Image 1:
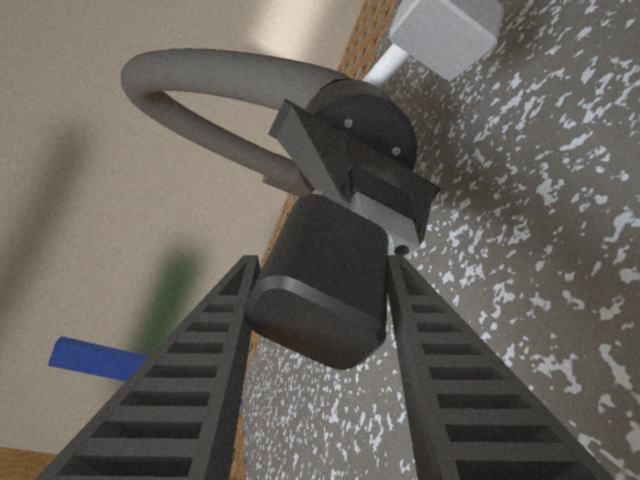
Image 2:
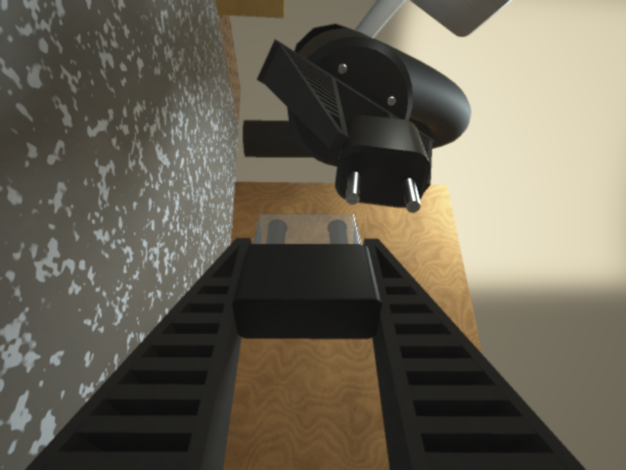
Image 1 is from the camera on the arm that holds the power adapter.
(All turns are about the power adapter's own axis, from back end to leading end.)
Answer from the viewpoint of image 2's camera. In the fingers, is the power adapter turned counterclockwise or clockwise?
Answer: Counterclockwise
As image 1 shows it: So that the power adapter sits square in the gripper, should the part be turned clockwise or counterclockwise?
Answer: Counterclockwise
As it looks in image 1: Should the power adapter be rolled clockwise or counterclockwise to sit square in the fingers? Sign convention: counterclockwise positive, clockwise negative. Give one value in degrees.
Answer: 26.6
